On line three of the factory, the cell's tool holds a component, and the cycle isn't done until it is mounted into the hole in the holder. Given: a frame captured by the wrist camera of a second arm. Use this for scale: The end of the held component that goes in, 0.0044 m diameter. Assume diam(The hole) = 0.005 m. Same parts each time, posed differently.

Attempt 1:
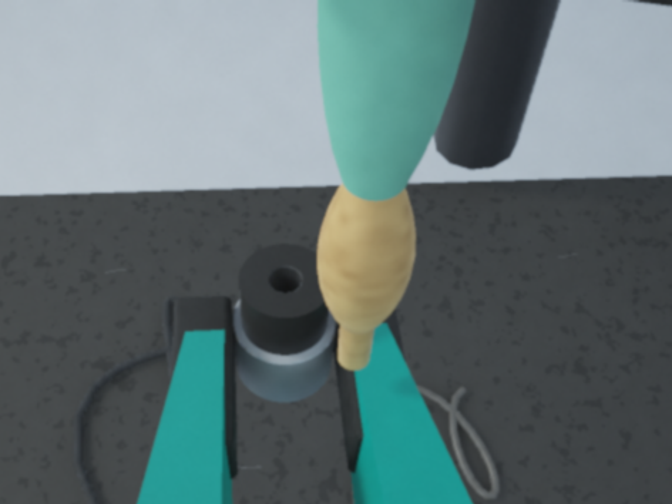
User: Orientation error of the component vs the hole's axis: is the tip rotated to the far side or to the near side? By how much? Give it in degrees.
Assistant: far side, 1°
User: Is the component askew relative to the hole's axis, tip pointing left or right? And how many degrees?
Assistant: right, 2°
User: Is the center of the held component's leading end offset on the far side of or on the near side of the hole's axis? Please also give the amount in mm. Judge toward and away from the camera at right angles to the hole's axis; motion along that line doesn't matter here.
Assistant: near side, 13.9 mm

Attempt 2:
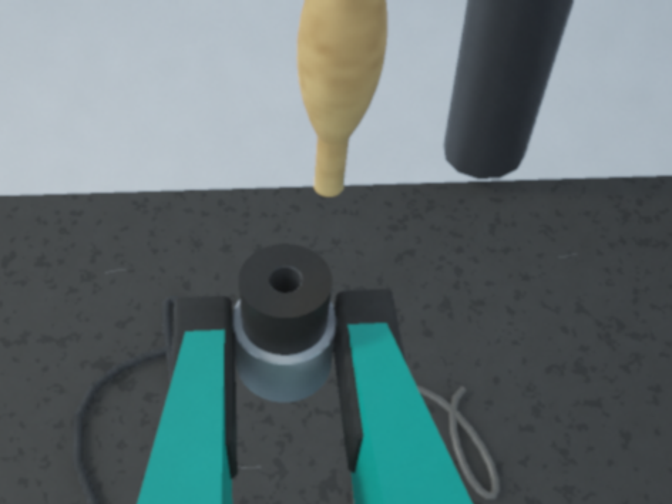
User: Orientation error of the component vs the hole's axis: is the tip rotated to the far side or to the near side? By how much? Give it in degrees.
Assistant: 0°
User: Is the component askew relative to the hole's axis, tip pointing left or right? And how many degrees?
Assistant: 0°
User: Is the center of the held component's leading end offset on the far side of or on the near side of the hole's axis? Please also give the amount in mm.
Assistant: far side, 8.7 mm

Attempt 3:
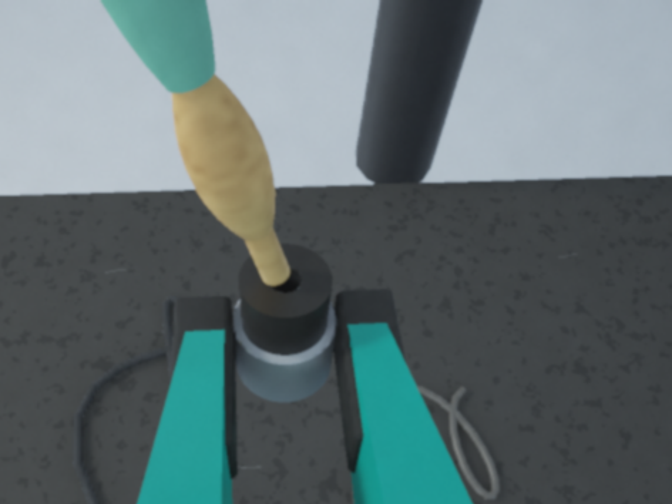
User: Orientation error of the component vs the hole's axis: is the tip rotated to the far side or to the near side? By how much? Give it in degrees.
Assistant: near side, 5°
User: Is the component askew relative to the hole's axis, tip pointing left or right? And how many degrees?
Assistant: right, 17°
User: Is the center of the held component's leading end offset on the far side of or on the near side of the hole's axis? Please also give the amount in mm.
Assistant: far side, 0.2 mm

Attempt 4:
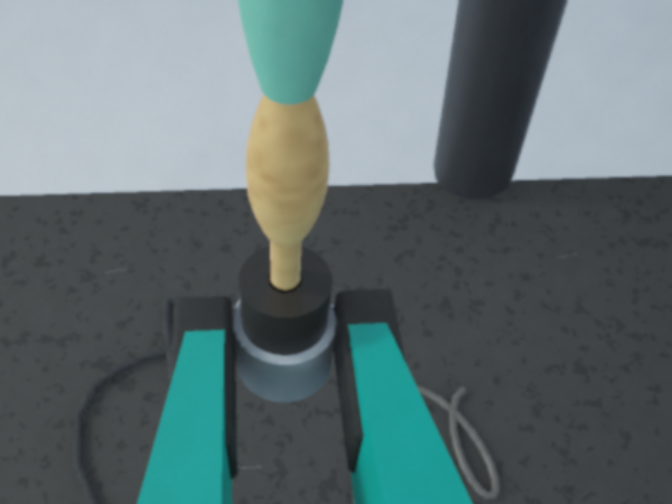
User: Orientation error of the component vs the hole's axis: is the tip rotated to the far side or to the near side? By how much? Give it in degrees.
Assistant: 0°
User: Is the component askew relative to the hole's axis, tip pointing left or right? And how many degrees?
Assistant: 0°
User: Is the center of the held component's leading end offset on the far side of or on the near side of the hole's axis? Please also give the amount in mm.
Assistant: 0.0 mm

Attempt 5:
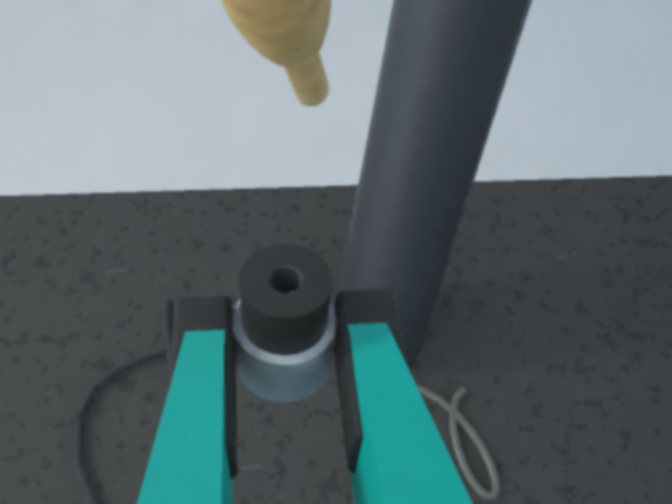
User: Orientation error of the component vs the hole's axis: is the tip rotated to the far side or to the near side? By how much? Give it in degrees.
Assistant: far side, 27°
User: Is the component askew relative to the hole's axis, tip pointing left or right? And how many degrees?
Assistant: right, 12°
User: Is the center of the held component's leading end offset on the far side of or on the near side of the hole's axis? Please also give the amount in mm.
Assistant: far side, 8.9 mm
